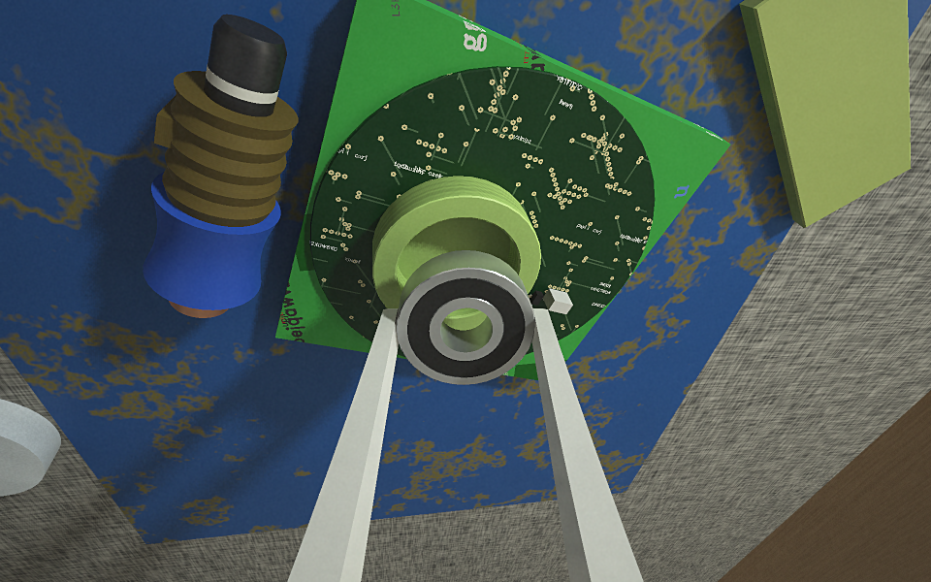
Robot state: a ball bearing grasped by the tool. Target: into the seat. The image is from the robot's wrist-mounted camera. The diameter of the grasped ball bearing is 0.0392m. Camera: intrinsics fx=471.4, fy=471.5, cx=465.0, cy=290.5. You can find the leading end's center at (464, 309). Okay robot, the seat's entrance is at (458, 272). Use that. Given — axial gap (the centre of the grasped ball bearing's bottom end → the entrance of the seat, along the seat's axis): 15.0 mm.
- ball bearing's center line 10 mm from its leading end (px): (466, 327)
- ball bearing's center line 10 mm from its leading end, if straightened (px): (469, 332)
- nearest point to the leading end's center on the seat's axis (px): (466, 302)
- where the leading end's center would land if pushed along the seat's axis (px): (457, 279)
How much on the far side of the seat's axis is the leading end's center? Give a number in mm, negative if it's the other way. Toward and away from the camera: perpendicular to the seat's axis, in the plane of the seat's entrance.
+2.7
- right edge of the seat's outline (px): (518, 258)
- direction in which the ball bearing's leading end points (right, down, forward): [-0.06, -0.47, 0.88]
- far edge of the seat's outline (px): (468, 315)
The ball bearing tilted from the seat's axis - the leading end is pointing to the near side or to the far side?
far side
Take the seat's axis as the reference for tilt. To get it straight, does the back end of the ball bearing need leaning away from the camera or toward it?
Away from the camera
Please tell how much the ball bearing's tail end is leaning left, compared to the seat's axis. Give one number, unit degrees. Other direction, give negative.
+3
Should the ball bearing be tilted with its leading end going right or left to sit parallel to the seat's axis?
left
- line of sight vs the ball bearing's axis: 31°
